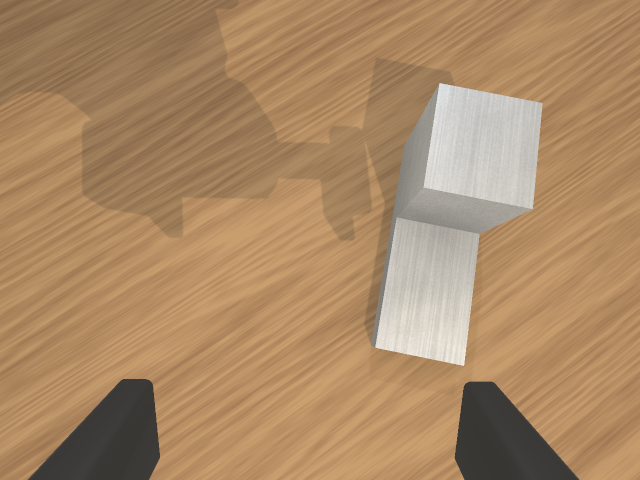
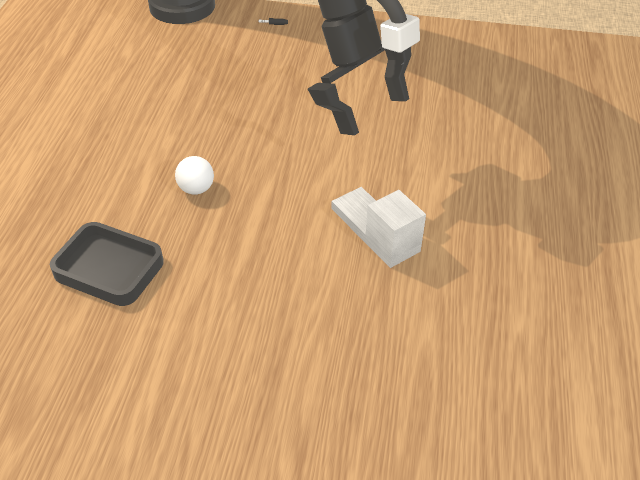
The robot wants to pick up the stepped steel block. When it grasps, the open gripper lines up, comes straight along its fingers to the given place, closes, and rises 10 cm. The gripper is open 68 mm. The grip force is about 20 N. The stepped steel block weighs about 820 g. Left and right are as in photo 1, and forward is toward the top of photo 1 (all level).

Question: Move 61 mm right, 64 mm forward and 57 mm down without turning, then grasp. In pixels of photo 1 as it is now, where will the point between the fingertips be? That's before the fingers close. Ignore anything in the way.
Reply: [458, 213]

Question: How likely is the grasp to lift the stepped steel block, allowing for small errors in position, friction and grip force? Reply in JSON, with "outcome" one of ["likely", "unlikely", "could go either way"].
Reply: {"outcome": "likely"}
